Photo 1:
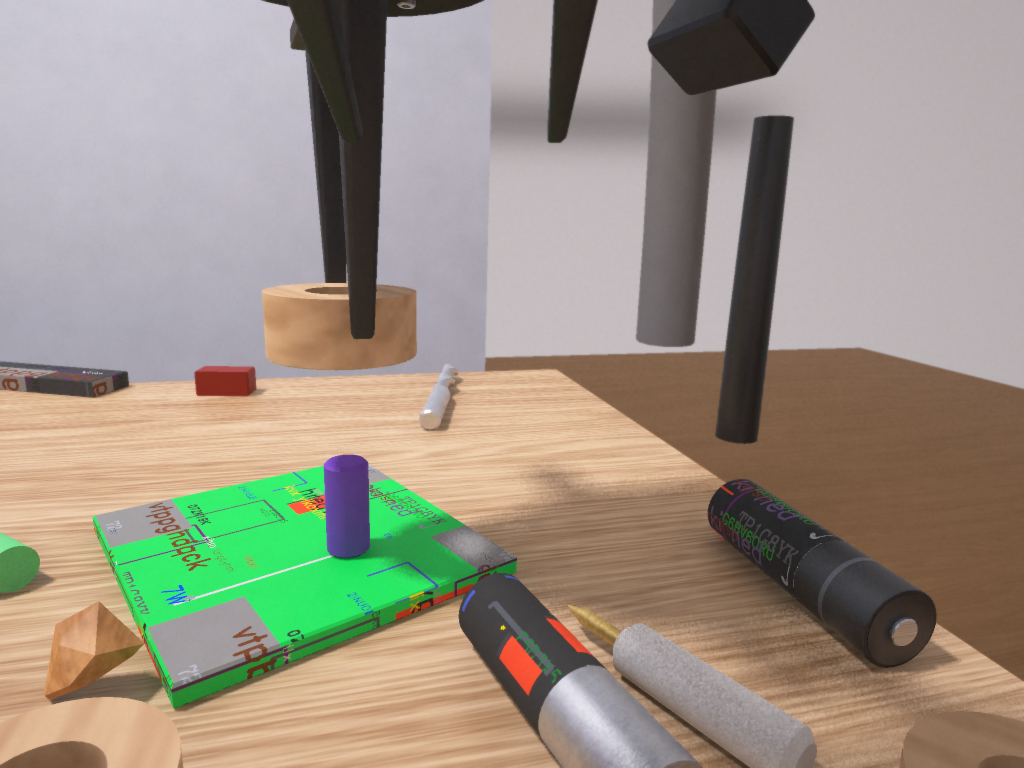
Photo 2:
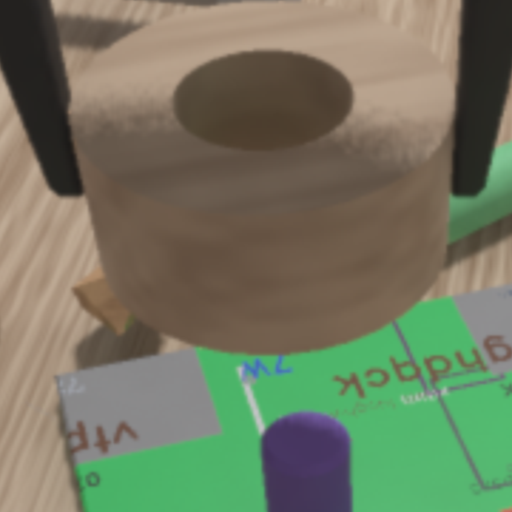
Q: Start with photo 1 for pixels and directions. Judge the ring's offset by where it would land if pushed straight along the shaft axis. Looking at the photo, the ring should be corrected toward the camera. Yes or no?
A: No
